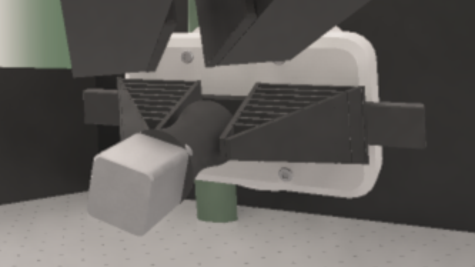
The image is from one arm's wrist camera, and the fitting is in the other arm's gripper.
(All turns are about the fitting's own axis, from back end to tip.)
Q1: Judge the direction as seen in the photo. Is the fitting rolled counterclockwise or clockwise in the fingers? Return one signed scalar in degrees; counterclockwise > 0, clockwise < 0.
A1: -13.5

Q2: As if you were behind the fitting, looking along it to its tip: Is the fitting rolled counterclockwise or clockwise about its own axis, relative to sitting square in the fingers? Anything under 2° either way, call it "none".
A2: Counterclockwise

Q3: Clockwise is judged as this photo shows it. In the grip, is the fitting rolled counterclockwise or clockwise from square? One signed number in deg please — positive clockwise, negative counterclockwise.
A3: +13.5

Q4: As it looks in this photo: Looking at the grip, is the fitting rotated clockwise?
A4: Yes

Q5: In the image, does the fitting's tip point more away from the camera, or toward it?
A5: Toward
